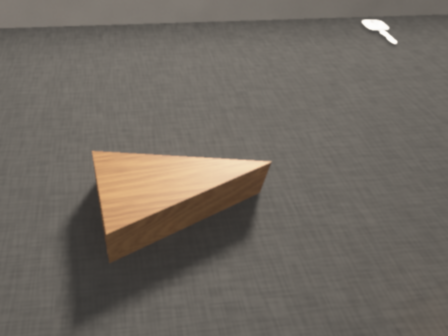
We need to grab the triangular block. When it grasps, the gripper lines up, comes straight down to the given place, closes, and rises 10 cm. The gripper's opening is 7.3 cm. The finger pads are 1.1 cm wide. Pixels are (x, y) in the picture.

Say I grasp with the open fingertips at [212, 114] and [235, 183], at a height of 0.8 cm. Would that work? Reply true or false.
false
